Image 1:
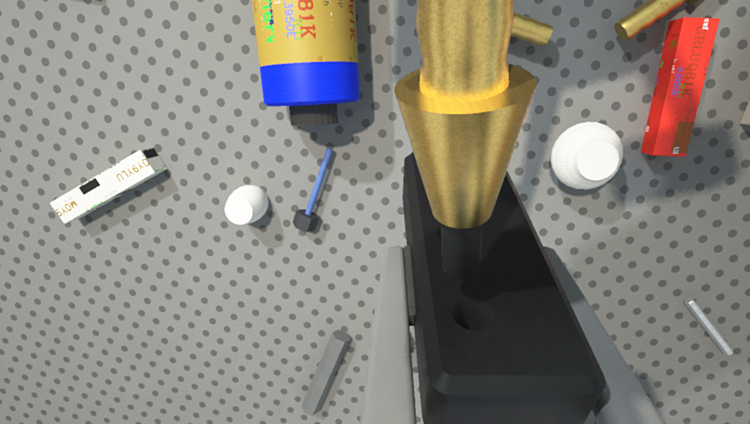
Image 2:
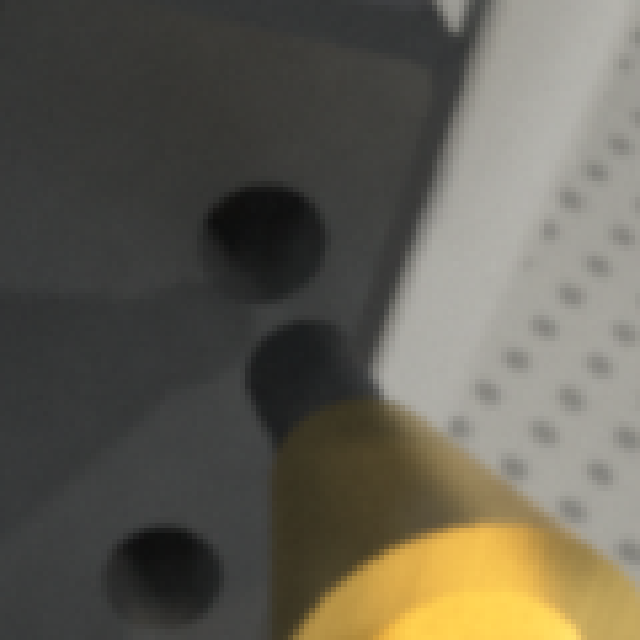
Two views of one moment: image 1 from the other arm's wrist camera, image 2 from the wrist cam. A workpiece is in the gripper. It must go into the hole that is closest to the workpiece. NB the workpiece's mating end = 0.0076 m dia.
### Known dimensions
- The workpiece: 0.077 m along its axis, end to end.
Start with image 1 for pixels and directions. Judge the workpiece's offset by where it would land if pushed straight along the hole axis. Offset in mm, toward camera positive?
-3.1 mm
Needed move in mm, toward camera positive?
3.1 mm
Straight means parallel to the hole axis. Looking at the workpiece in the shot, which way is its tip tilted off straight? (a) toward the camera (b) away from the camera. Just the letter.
b
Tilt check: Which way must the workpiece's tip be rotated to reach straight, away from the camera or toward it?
The tip must be rotated 2° toward the camera.
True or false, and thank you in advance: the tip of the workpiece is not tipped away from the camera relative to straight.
False
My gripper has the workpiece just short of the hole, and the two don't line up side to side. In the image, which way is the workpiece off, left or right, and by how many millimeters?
Left, 3.9 mm
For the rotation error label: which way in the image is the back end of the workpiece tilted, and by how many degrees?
Left, 6°
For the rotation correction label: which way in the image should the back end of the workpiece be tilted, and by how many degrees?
Right, 6°
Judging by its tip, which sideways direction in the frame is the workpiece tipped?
Right
